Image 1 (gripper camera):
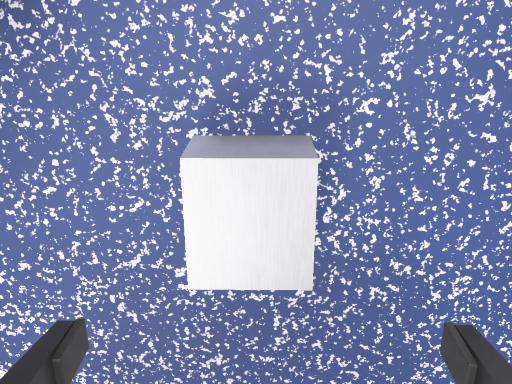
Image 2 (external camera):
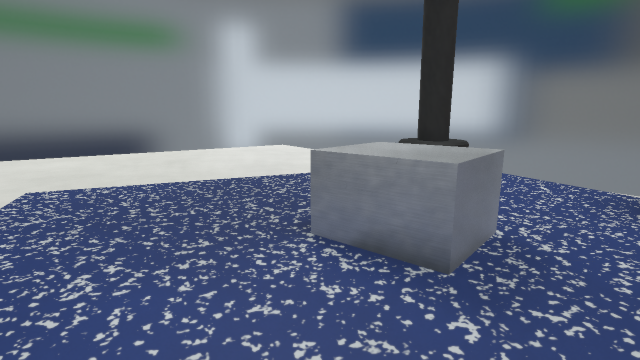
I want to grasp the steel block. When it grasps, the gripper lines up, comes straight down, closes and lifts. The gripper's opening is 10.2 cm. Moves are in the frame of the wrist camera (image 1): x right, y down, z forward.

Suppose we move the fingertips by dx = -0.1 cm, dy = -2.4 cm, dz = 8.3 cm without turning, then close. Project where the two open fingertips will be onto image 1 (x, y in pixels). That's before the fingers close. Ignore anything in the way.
(150, 228) and (369, 230)

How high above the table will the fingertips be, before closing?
3.4 cm

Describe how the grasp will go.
It's held firmly, and lifts cleanly.
